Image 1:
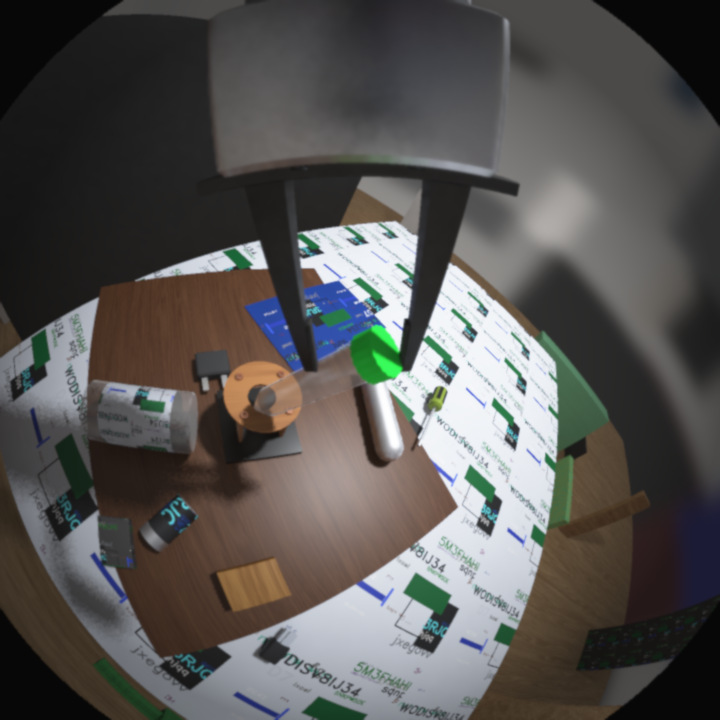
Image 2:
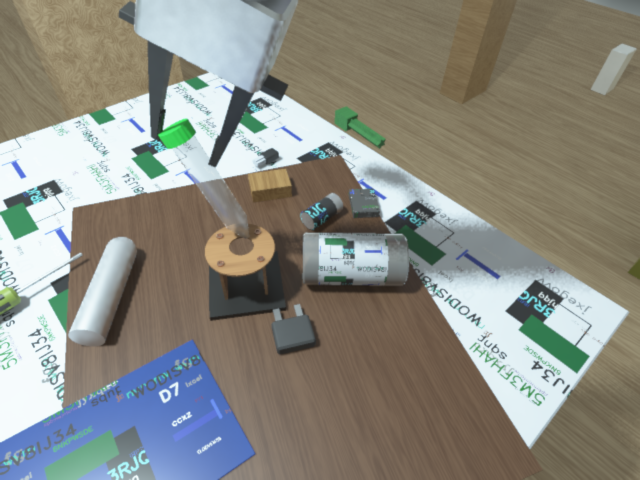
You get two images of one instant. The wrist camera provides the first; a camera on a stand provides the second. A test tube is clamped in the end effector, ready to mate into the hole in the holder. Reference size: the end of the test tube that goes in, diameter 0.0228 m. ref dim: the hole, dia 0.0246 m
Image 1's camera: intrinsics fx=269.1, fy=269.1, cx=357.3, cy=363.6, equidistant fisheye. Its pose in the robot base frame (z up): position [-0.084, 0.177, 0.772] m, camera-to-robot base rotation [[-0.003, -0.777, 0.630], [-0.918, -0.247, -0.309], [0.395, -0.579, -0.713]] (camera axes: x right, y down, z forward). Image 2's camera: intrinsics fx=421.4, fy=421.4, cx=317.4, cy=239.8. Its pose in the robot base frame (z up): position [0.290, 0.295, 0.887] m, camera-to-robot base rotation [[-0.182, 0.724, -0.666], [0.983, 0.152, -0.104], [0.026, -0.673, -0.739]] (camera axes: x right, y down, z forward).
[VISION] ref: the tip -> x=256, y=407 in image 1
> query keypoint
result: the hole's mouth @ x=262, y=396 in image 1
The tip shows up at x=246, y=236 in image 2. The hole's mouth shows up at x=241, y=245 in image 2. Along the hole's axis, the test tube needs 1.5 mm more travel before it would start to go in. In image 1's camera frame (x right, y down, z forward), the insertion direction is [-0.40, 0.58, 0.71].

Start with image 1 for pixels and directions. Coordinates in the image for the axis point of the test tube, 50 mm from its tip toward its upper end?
x=293, y=391
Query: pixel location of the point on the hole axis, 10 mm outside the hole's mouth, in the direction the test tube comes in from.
x=263, y=390
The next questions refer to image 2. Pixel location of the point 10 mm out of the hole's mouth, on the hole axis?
x=240, y=239
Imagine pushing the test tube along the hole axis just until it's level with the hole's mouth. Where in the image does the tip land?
x=247, y=237
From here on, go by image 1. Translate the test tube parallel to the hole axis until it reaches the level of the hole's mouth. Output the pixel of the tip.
x=256, y=407
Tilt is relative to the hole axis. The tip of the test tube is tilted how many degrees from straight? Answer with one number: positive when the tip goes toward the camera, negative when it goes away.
-7°
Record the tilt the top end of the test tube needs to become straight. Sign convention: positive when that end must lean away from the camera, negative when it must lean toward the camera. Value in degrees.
7°
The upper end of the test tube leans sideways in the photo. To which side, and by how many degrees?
Right, 27°
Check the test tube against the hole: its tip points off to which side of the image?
Left
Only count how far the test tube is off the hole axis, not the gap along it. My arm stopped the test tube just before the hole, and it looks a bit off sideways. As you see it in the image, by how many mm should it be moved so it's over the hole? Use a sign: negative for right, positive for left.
-2.4 mm
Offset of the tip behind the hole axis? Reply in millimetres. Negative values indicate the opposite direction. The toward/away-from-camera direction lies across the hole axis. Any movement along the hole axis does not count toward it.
-11.4
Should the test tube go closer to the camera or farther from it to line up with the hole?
Farther
